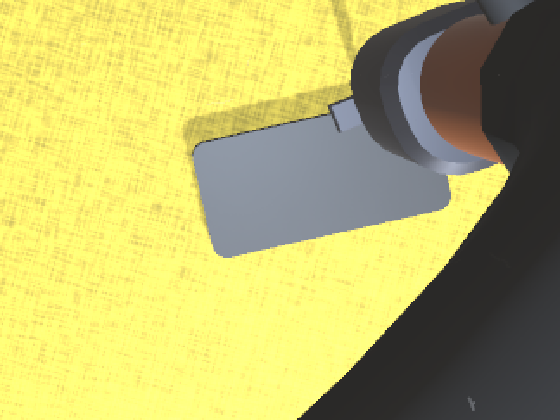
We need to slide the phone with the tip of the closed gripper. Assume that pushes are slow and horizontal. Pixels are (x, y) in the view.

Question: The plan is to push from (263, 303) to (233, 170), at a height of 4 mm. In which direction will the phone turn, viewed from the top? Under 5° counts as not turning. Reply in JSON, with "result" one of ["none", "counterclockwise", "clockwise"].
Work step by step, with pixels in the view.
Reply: In the view, it goes mostly up.
The center of mass is at (320, 175).
The push's line passes left of the center of mass.
Pushing up, left of the center of mass, turns it clockwise.
Answer: {"result": "clockwise"}
